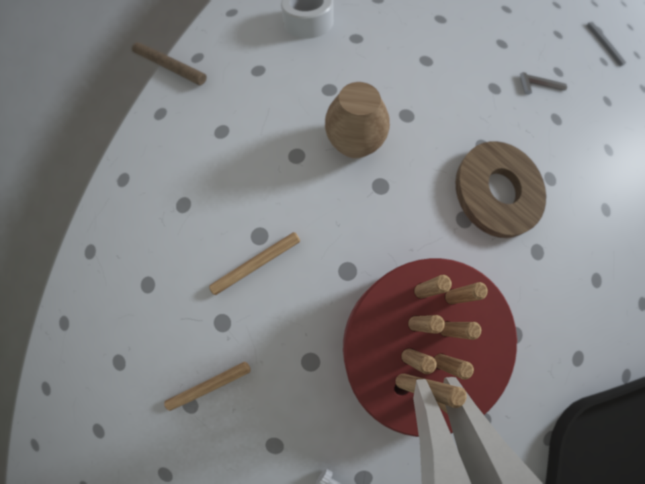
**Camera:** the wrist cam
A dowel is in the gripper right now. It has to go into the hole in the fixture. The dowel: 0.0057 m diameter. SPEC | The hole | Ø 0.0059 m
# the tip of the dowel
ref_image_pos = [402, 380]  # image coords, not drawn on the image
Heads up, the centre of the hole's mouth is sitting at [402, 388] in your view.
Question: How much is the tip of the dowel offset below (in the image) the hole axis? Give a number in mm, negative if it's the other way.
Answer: -3.2

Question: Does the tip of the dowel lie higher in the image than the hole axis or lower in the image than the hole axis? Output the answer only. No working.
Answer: higher
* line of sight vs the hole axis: 16°
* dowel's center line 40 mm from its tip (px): [445, 394]
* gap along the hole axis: 0.4 mm
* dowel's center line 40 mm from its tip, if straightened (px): [429, 404]

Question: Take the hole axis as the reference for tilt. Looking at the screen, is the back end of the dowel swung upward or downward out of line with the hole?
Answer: upward

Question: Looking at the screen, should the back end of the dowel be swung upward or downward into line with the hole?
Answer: downward
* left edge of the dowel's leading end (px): [397, 381]
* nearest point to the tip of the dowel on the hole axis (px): [402, 388]
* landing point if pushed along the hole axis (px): [401, 380]
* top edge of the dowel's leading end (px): [402, 375]
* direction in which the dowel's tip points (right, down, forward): [-0.09, 0.28, 0.96]

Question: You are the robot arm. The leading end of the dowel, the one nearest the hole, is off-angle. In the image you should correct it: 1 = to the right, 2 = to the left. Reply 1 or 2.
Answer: 1

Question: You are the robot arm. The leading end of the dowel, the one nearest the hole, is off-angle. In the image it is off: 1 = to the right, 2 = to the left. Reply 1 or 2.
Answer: 2
